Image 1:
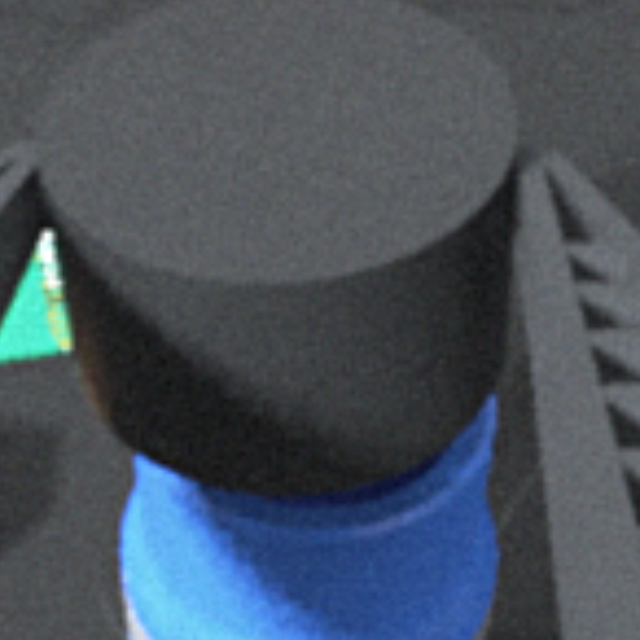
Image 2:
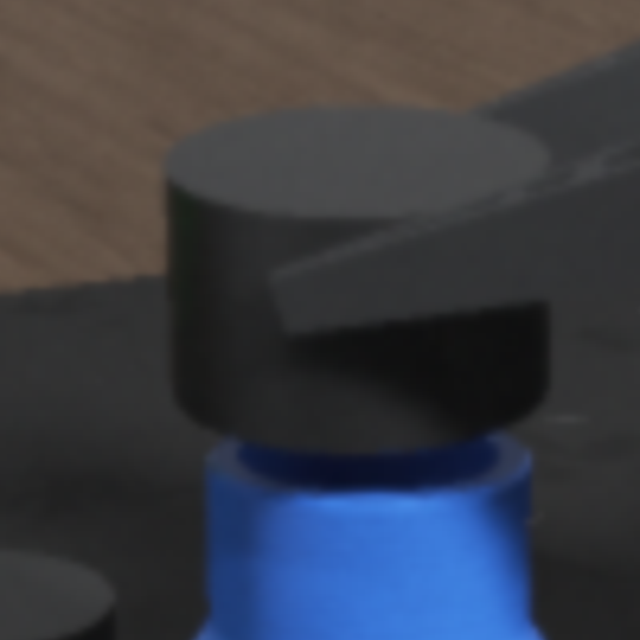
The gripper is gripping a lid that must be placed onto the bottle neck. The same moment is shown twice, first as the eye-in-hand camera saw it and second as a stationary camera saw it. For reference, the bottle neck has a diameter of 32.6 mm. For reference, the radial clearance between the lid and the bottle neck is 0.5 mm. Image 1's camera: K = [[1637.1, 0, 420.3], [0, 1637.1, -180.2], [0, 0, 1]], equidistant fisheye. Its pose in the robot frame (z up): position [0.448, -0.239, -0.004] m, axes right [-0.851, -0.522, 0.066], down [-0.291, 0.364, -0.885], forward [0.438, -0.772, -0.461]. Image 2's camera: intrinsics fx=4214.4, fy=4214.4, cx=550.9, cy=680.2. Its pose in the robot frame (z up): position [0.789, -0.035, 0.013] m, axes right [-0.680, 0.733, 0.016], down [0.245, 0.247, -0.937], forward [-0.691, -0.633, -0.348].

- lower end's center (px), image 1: (290, 332)
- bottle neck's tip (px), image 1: (314, 393)
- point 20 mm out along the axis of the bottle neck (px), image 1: (320, 229)
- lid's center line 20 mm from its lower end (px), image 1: (278, 155)
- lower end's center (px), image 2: (360, 388)
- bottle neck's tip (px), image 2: (369, 453)
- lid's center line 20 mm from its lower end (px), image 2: (357, 196)
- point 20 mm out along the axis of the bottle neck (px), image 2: (369, 261)
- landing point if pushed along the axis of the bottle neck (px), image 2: (360, 460)
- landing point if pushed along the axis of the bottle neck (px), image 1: (289, 389)
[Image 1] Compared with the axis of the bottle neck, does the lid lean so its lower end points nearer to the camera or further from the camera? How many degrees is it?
0°
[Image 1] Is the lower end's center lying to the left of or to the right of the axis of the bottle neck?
left
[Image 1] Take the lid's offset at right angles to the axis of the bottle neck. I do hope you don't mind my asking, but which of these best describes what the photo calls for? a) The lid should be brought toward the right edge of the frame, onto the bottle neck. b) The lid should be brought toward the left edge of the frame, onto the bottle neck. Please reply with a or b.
a
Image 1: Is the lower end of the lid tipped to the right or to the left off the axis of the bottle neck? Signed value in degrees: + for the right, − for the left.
4
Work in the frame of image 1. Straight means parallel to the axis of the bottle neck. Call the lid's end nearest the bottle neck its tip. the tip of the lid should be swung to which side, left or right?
left
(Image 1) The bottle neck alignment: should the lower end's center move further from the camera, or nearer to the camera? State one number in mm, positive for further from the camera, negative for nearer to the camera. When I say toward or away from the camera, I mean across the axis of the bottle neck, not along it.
-0.4
